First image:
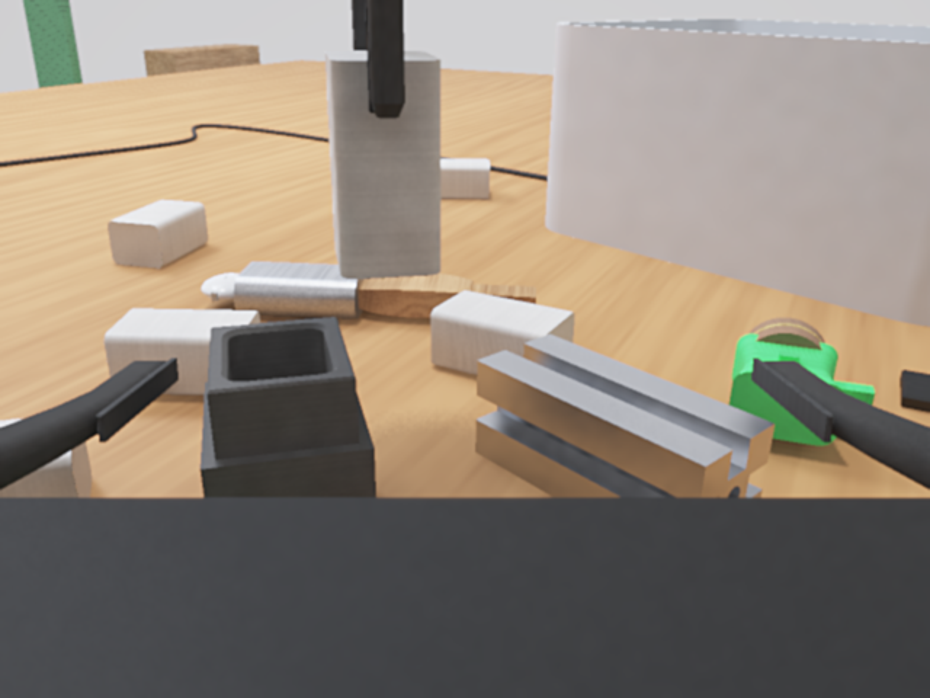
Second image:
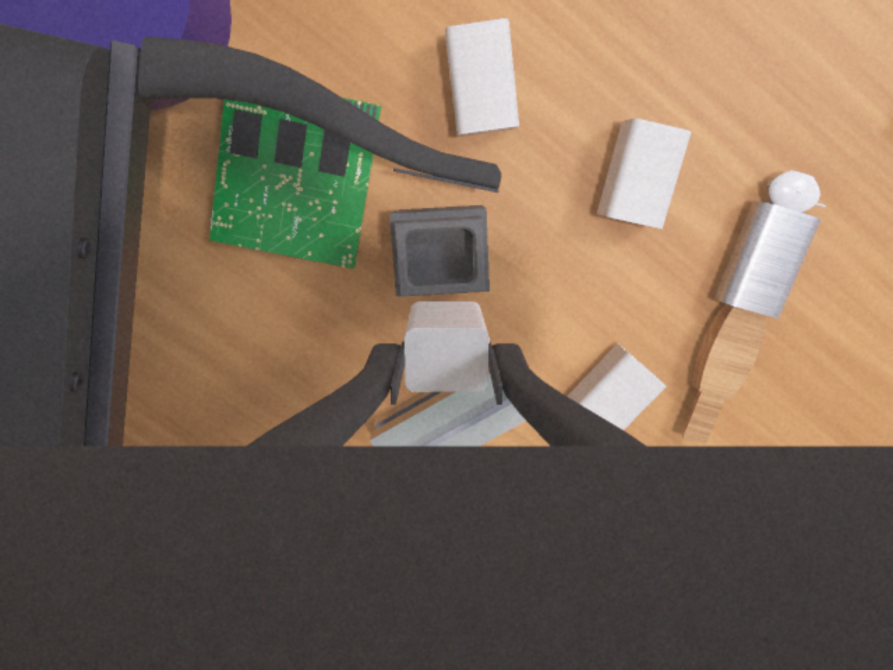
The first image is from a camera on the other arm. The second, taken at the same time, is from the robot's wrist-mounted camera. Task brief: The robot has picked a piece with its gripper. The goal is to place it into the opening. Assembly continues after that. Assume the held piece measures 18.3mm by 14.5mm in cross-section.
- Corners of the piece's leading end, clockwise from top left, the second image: (410, 301), (480, 301), (479, 354), (411, 354)
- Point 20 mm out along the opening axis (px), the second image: (439, 268)
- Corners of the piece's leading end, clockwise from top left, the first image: (334, 244), (424, 240), (443, 275), (341, 280)
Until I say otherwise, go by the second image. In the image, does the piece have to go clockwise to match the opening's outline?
No.
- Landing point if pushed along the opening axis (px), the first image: (387, 339)
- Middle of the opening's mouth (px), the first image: (278, 349)
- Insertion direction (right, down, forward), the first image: [-0.01, 0.92, 0.40]
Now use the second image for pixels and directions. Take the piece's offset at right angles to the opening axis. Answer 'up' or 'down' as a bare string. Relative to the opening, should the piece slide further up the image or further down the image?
up
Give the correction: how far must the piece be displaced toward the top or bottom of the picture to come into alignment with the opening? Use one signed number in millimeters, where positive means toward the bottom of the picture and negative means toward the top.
-16.9 mm
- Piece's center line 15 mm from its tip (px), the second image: (446, 343)
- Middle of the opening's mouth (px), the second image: (440, 258)
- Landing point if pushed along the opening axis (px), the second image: (445, 317)
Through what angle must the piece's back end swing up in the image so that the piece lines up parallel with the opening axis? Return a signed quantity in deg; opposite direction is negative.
0
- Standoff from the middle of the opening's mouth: 13.2 mm
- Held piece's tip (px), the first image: (385, 258)
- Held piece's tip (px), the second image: (445, 328)
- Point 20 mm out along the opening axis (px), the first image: (267, 221)
